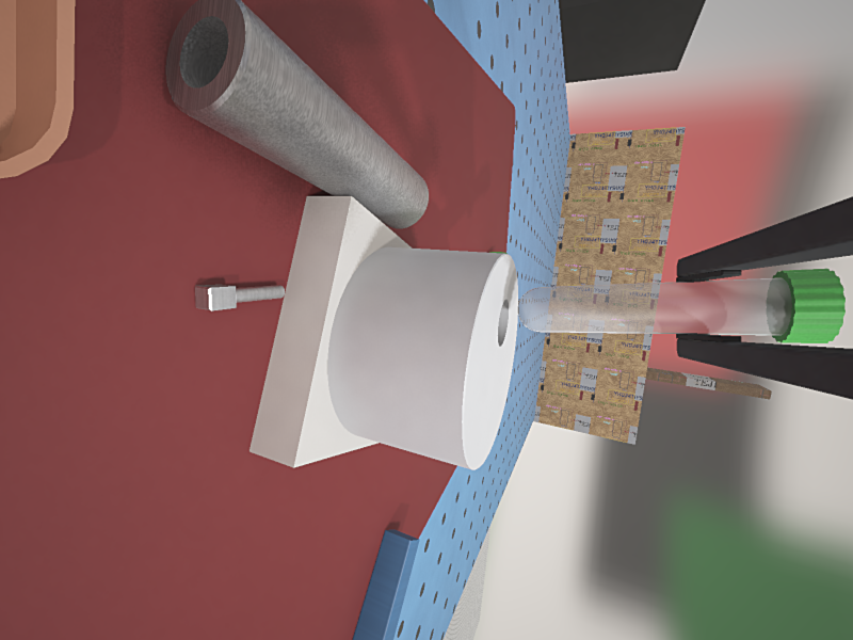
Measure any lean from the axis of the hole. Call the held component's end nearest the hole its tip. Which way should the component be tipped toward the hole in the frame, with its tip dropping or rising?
rising

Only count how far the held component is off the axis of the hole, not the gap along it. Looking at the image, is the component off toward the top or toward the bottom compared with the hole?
It's off toward the top of the image.

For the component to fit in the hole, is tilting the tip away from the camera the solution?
No

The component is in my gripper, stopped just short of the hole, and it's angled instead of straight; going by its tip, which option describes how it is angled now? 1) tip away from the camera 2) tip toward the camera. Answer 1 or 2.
1
